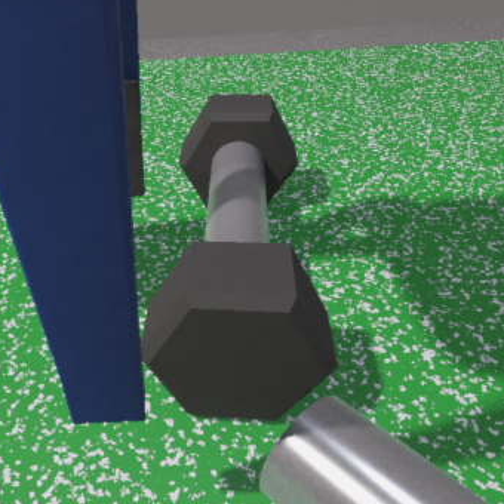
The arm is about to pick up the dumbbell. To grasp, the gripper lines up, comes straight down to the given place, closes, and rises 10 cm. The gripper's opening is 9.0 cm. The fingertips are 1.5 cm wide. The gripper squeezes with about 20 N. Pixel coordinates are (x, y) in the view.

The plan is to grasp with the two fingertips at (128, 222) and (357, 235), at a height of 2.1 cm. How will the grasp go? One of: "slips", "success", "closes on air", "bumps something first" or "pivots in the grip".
success
